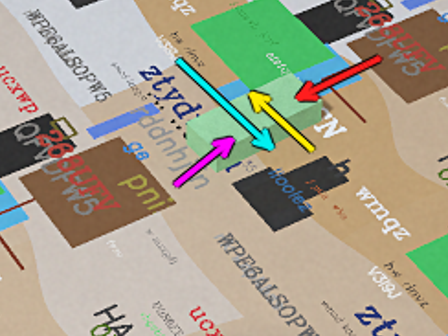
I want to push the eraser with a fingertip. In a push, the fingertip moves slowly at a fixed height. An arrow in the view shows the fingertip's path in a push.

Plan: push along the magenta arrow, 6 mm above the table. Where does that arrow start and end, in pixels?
From [176, 183] to [230, 140]

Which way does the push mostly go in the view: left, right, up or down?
right

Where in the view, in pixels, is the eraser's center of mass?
[254, 121]

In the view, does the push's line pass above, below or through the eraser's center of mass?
Through it

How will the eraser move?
It slides along with almost no turn.
